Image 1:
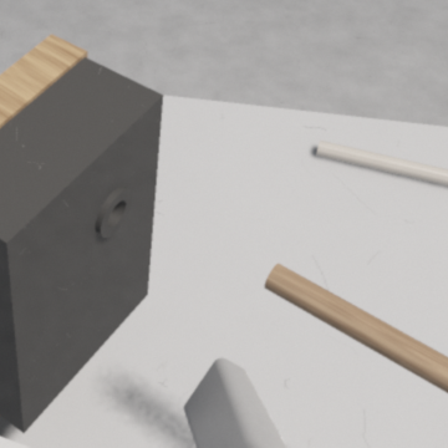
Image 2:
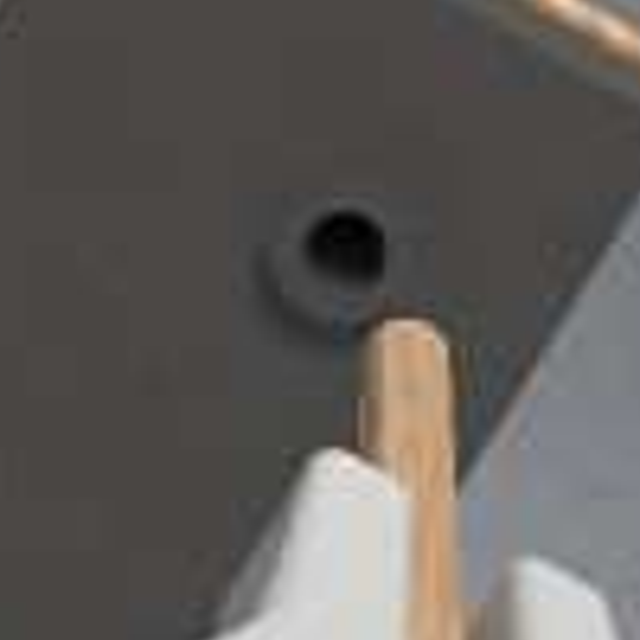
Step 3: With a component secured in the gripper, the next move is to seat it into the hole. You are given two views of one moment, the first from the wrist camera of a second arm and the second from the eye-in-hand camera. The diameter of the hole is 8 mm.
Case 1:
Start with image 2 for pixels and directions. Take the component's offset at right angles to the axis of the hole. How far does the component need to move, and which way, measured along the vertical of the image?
2.6 mm toward the bottom
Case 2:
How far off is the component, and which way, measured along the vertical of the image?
2.6 mm toward the top
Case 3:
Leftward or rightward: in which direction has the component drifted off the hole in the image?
Rightward
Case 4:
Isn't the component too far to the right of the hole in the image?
Yes
